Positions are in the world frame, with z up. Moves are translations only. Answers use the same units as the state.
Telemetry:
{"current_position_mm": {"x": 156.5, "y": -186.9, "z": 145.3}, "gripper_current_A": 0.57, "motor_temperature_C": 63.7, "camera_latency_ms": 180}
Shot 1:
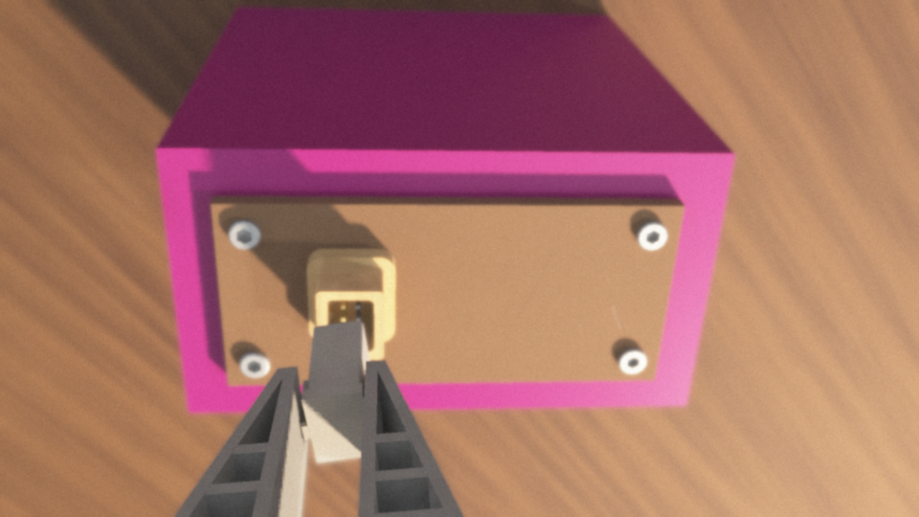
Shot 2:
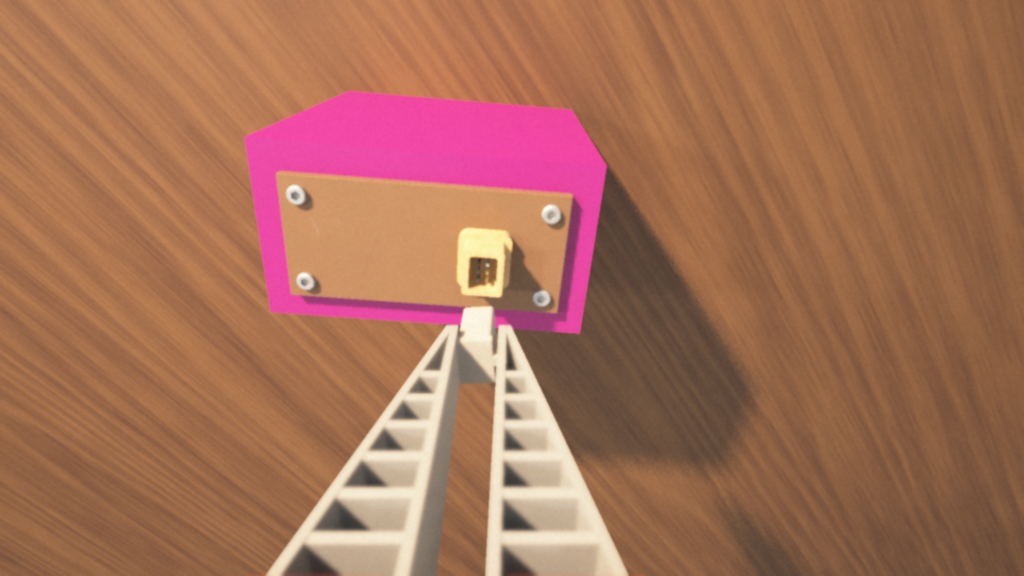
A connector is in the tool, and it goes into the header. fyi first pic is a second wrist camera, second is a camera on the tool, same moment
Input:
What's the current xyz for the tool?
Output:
{"x": 156.5, "y": -186.9, "z": 145.3}
